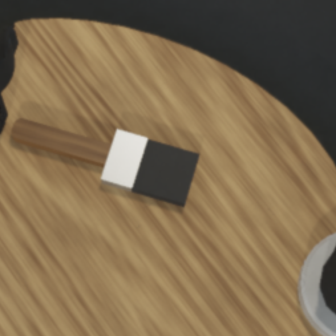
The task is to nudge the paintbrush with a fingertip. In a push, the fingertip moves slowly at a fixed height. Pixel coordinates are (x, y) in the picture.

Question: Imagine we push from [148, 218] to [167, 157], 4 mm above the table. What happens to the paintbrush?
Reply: It slides, and turns counterclockwise by about 30° (seen from above).

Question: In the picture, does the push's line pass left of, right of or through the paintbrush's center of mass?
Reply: Right of it

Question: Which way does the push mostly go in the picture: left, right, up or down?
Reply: up
